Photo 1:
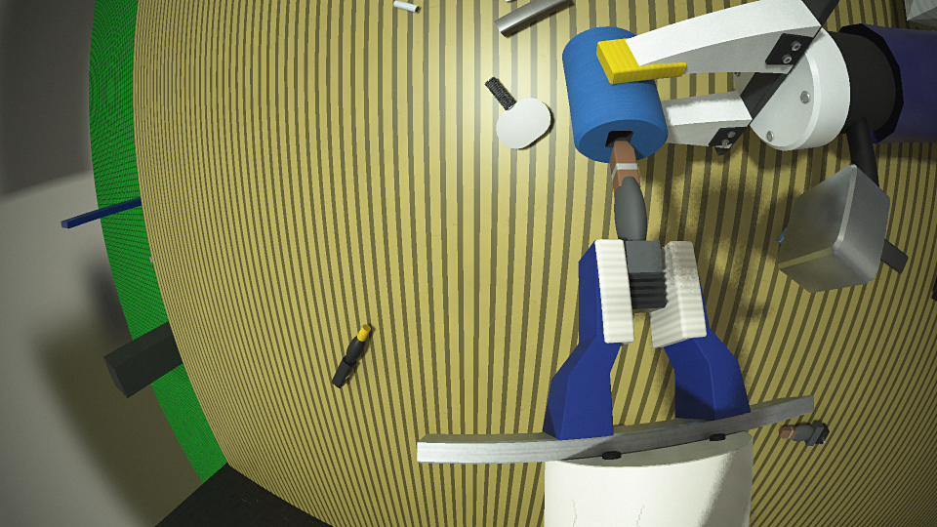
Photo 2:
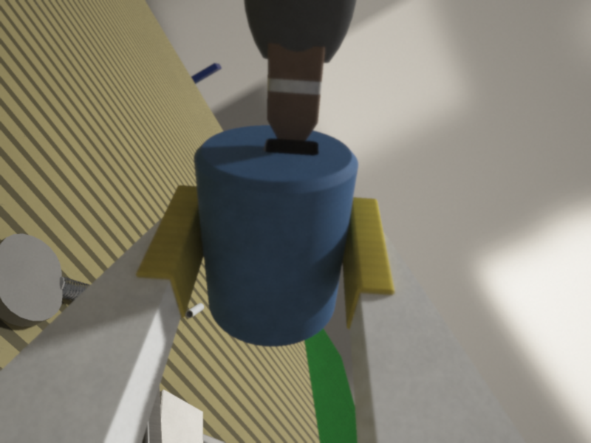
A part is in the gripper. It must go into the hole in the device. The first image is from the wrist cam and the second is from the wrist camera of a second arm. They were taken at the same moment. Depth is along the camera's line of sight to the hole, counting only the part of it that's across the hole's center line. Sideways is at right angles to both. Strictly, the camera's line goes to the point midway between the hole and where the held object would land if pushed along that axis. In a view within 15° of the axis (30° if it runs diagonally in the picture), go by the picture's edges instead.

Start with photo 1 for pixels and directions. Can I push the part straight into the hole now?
Yes. It's lined up and straight, so slide it straight in.
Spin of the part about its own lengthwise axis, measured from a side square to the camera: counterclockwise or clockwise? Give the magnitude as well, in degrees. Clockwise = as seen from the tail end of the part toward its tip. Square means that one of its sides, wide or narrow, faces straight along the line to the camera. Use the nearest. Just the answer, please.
15° clockwise
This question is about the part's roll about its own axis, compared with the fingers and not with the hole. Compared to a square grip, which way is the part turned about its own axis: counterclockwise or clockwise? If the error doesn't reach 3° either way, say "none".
Counterclockwise
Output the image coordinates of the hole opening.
[619, 139]
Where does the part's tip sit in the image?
[620, 145]
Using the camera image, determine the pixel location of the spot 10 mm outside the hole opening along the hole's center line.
[623, 163]
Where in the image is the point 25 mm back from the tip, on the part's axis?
[629, 210]
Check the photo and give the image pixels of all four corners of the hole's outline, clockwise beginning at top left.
[609, 130], [634, 130], [627, 147], [604, 147]
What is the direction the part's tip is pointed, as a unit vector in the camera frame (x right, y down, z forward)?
[0.01, -0.98, 0.19]
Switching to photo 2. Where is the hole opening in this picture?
[291, 146]
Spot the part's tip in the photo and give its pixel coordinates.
[292, 136]
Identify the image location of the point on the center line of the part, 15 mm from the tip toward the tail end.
[296, 62]
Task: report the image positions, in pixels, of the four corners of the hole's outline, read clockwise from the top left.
[266, 137], [318, 141], [318, 156], [262, 152]
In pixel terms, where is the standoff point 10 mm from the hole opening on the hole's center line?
[294, 100]
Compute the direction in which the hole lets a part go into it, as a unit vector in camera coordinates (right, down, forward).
[-0.06, 0.84, 0.54]
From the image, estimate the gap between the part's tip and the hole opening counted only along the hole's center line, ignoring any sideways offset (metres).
0.0024
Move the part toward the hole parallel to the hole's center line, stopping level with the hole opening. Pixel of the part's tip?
[291, 146]
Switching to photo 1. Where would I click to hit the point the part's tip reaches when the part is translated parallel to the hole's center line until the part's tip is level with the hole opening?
[619, 139]
